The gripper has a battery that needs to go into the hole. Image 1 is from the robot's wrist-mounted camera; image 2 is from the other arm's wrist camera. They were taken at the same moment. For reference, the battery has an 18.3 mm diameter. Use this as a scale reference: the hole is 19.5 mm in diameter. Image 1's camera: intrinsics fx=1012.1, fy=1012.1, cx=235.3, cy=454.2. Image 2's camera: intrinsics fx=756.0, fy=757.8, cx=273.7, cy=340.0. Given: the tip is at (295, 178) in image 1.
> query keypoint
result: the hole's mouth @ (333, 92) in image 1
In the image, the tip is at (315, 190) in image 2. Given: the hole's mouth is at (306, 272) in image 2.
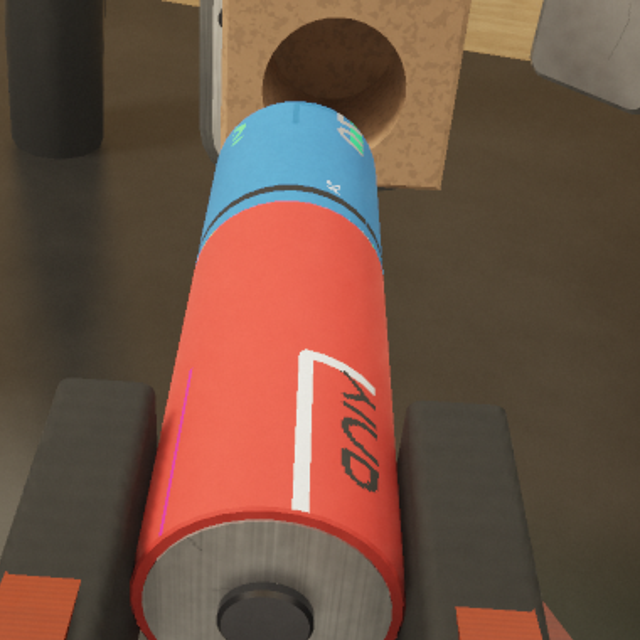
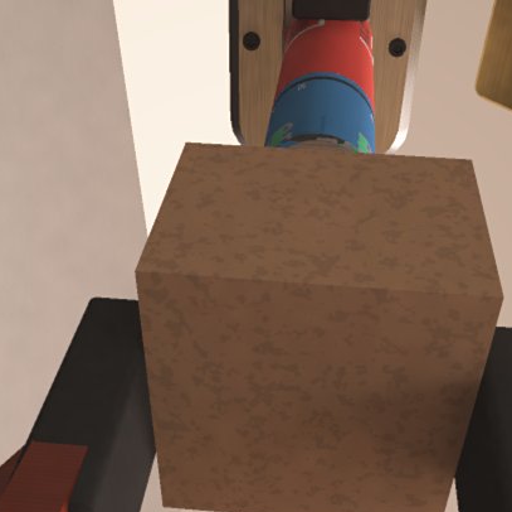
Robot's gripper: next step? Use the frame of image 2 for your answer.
Move the battery 4.4 mm toward the viewer. Then push it straight in.
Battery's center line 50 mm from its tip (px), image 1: (276, 463)
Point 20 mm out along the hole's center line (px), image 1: (333, 154)
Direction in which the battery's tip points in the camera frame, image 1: [0.07, -0.65, 0.76]
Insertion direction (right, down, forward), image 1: [0.07, -0.65, 0.76]
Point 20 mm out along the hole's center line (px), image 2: (314, 190)
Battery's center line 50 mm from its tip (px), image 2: (327, 67)
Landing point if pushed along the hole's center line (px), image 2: (305, 301)
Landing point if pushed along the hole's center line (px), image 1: (301, 89)
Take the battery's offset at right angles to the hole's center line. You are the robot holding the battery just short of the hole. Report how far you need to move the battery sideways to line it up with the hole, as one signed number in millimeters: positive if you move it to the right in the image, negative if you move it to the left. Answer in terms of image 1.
+4.4 mm
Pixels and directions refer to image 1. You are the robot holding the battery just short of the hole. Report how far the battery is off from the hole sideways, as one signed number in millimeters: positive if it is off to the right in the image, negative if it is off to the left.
-4.4 mm
